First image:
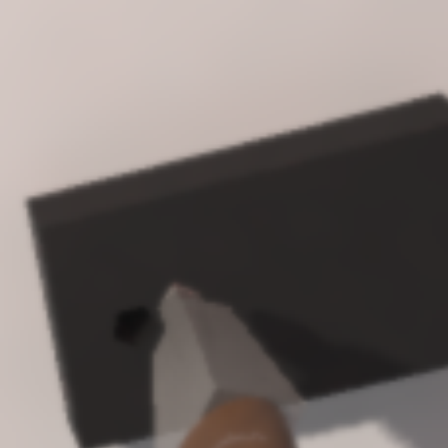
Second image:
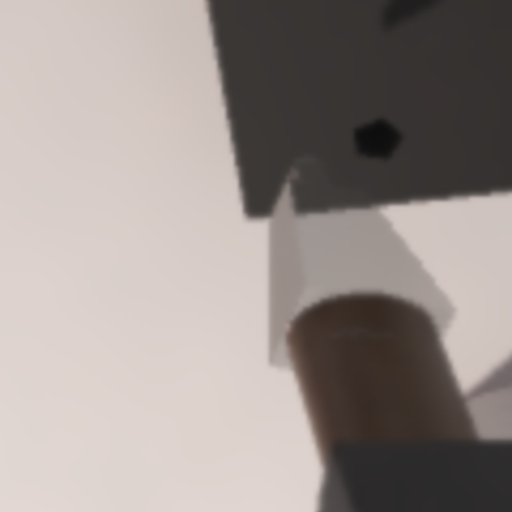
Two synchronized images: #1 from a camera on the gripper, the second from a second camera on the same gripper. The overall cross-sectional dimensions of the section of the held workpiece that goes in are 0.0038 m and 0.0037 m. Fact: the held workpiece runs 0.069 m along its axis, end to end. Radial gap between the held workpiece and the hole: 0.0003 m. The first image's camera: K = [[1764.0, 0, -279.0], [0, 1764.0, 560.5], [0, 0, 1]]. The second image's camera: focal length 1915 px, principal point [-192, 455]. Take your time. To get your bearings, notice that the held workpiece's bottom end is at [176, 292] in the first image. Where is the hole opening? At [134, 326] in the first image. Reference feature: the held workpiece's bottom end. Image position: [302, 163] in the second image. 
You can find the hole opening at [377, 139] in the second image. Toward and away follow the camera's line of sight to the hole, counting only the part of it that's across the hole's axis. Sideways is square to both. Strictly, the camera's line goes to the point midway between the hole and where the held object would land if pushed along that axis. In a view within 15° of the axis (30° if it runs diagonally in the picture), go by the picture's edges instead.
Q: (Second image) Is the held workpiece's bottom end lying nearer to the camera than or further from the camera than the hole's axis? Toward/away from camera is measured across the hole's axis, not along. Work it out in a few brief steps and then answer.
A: The second image: tip at [302, 163], hole at [377, 139]
The first image: tip at [176, 292], hole at [134, 326]
Let g be the gap along the axis, d the offset away from the second image's camera, and s the offset to the right in the second image
s ≈ -6.2 mm
In the second image it looks 2.0 mm out along the axis: 0.55 g + 0.84 d + 0.03 s = 2.0
In the first image it looks -0.9 mm out along the axis: 0.42 g - 0.39 d + 0.82 s = -0.9
Solving: g = 7.7 mm, d = -2.4 mm
Final answer: nearer
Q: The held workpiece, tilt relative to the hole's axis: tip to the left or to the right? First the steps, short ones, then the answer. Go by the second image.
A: Tip at [302, 163]
30 mm back along its center line: [378, 388]
If it were straight, that would be at [284, 386]
The difference has a component of 94.5 px to the right
At about 13.69 px/mm, that's 94.5 / 13.69 = 6.9 mm
Its tail end leans asin(6.9 / 30) = 13° that way, so its tip points to the left
Final answer: left
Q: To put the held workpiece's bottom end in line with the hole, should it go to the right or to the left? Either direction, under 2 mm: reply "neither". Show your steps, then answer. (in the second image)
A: Tip at [302, 163], hole at [377, 139]
Gap along the axis ≈ 7.7 mm
Pushed straight in, it lands at [306, 116]
Its miss has a component of 72.0 px to the left
Scale that way ≈ 11.54 px/mm
Offset = 72.0 / 11.54 = 6.2 mm
Final answer: right
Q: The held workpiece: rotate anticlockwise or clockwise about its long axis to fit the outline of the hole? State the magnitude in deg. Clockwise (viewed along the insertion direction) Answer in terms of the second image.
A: anticlockwise, 28°
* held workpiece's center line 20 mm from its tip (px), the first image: [220, 423]
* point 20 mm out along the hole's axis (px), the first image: [177, 409]
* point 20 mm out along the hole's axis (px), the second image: [372, 274]
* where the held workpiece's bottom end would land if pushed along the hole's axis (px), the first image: [159, 264]
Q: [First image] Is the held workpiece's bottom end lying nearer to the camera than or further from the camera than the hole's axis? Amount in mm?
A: nearer, 4.4 mm
